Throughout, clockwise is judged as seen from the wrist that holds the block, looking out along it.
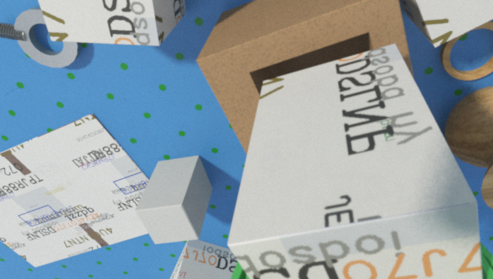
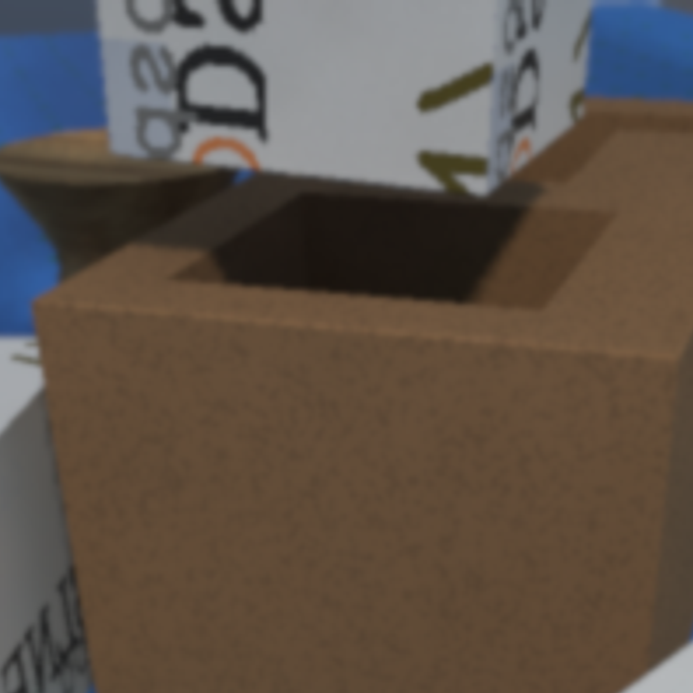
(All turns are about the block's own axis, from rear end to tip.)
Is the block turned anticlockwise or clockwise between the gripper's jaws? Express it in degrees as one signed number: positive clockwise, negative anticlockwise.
-17

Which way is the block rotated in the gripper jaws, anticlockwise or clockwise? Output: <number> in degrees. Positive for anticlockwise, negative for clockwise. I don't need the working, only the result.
17
